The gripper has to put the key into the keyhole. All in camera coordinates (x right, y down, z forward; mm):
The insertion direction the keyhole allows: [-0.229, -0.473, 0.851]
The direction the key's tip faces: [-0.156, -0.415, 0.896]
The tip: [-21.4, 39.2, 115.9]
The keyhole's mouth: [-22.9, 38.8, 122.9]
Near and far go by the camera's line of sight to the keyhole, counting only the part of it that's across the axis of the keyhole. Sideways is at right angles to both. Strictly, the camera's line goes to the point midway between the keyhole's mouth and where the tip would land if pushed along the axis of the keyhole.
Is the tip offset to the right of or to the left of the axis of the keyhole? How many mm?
0 mm
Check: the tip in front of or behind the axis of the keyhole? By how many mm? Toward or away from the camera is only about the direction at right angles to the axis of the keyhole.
in front, 3 mm
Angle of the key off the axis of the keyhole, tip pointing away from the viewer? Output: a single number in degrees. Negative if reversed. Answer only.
4.1
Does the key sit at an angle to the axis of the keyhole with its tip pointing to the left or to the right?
right
